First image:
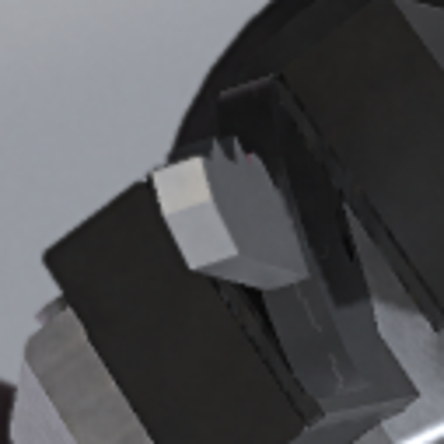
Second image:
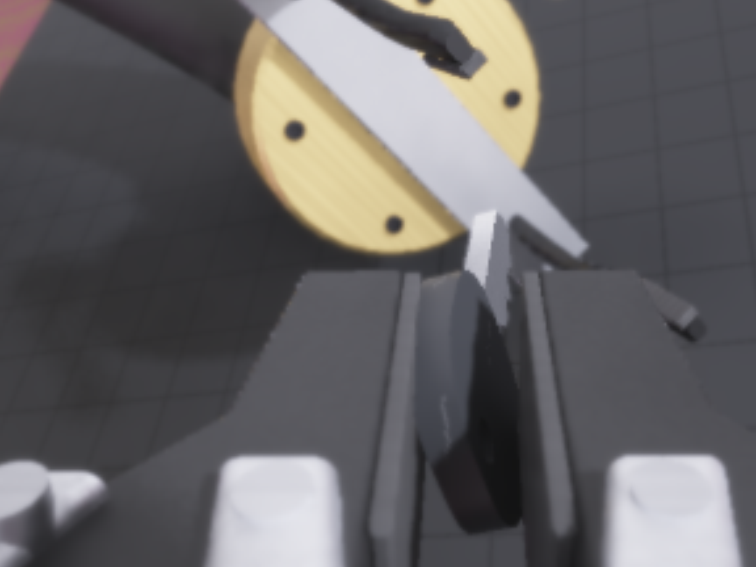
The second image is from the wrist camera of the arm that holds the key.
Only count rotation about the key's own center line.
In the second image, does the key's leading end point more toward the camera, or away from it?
Away
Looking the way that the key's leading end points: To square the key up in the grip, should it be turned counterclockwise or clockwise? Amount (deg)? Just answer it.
17.8 degrees clockwise
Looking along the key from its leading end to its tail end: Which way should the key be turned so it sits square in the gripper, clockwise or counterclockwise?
Counterclockwise
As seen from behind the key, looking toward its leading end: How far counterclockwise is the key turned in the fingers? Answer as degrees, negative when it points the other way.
+17.8
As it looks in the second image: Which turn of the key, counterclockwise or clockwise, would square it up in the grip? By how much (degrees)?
17.8 degrees clockwise
